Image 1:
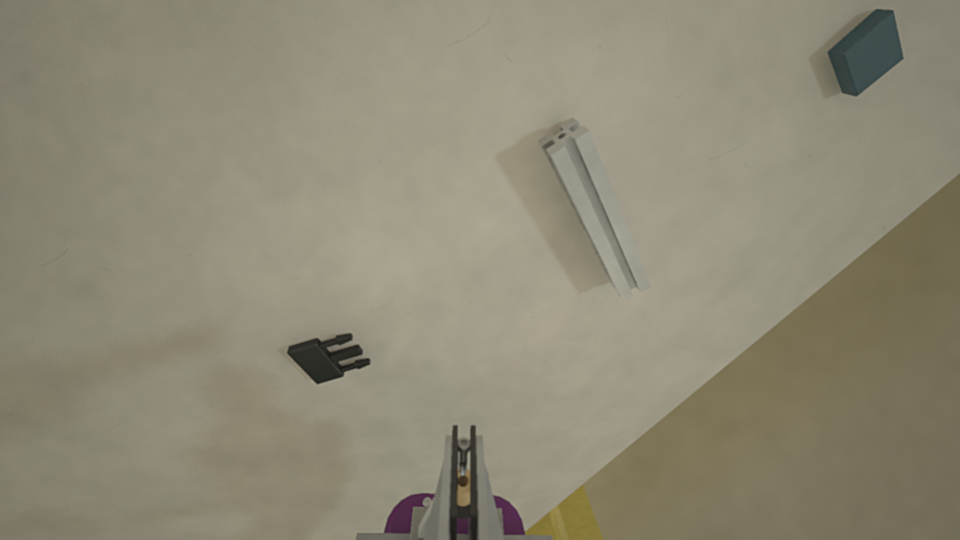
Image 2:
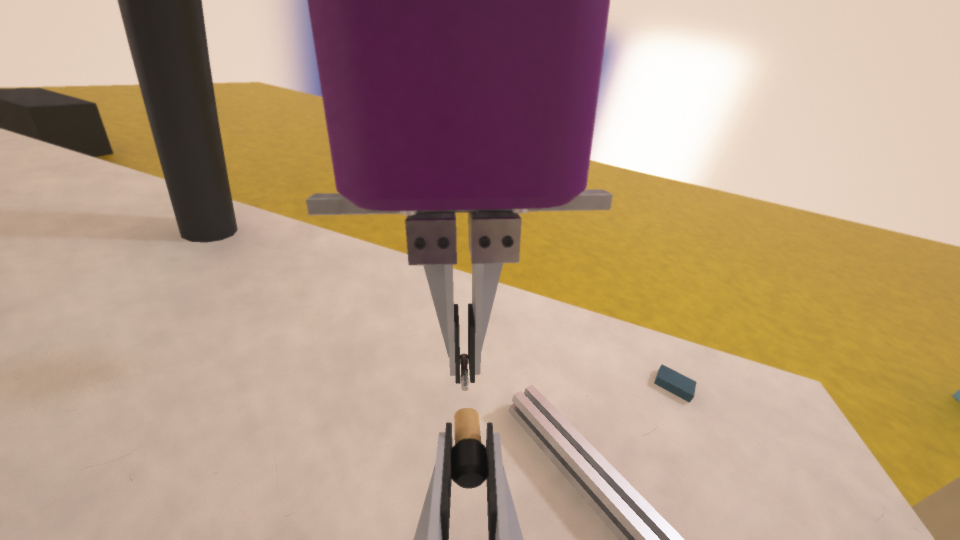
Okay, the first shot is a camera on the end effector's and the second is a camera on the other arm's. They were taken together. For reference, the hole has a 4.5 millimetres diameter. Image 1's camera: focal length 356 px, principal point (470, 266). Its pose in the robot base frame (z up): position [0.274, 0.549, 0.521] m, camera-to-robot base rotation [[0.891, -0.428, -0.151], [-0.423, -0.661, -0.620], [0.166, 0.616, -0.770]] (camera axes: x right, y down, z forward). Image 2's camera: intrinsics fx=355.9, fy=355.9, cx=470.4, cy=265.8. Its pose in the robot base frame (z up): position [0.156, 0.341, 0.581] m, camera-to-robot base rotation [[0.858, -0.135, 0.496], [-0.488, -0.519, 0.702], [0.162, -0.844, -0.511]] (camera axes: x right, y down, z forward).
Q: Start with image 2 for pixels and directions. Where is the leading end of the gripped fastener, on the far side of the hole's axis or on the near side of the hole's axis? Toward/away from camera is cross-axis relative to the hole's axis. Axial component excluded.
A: Near side
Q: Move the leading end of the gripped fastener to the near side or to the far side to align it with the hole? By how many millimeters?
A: Far side, 1.3 mm
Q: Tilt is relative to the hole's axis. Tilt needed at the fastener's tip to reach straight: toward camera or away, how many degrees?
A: Away, 4°
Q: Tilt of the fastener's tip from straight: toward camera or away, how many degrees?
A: Toward, 4°
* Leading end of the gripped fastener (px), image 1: (462, 471)
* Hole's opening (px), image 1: (463, 480)
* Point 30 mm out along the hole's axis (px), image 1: (463, 443)
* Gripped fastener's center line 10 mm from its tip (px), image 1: (463, 456)
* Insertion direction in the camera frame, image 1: [-0.01, 0.79, 0.61]
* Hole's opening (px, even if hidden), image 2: (466, 415)
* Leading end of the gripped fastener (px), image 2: (465, 388)
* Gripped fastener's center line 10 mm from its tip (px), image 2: (464, 371)
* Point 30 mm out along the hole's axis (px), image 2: (463, 357)
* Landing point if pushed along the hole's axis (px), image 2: (466, 413)
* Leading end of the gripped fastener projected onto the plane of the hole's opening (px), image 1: (462, 484)
